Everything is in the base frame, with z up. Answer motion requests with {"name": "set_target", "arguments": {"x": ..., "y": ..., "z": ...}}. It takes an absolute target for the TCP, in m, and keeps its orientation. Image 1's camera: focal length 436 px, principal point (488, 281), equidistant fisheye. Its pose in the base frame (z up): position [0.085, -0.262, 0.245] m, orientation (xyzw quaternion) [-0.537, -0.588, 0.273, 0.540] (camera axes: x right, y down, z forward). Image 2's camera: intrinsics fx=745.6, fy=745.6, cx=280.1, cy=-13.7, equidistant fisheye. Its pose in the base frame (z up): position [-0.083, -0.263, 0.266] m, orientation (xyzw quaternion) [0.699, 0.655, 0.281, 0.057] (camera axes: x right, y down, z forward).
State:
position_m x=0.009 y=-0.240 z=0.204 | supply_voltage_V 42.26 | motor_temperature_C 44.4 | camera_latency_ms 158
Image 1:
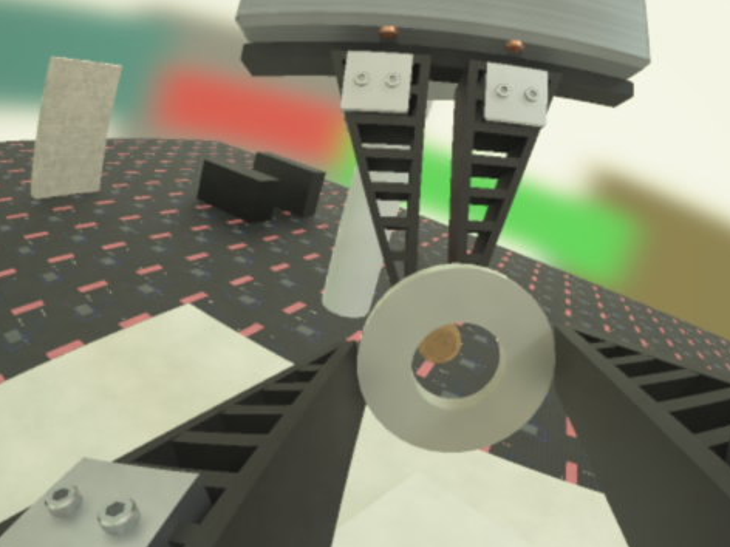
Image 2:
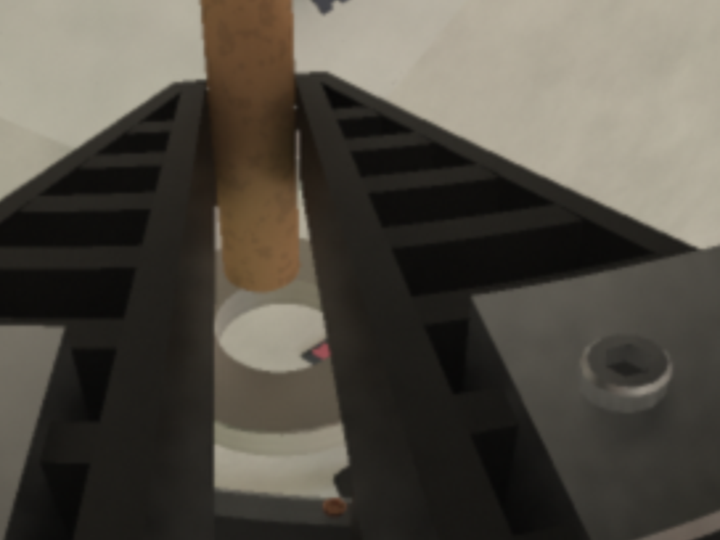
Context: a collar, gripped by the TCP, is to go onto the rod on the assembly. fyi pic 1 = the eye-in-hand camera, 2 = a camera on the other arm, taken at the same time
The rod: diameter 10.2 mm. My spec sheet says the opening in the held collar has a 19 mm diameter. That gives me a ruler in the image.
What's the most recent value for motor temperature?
44.4 C

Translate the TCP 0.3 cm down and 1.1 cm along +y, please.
{"name": "set_target", "arguments": {"x": 0.009, "y": -0.229, "z": 0.201}}

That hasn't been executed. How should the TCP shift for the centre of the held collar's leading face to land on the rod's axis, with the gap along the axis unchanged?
{"name": "set_target", "arguments": {"x": 0.009, "y": -0.242, "z": 0.203}}
